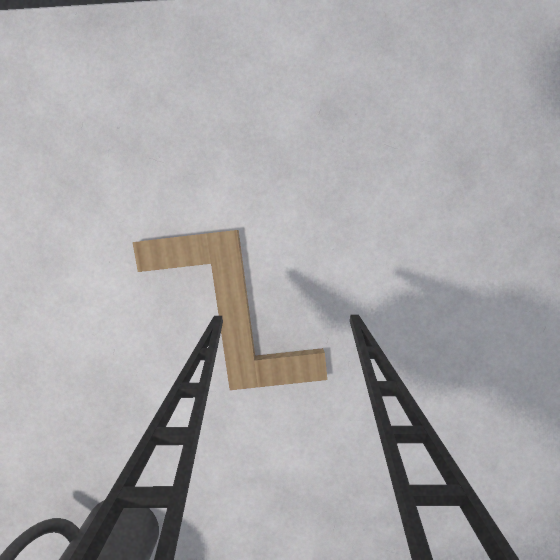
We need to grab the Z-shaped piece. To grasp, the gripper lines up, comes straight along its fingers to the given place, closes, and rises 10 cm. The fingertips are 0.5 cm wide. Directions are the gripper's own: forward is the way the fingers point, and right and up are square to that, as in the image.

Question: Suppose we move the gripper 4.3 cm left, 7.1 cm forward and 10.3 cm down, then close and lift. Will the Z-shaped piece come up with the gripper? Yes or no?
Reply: No

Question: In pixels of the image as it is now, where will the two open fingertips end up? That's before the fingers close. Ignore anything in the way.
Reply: [198, 354] and [276, 353]

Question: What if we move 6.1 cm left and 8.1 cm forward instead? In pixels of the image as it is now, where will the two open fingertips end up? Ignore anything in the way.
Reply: [158, 250] and [252, 249]

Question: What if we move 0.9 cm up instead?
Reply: [220, 306] and [351, 305]
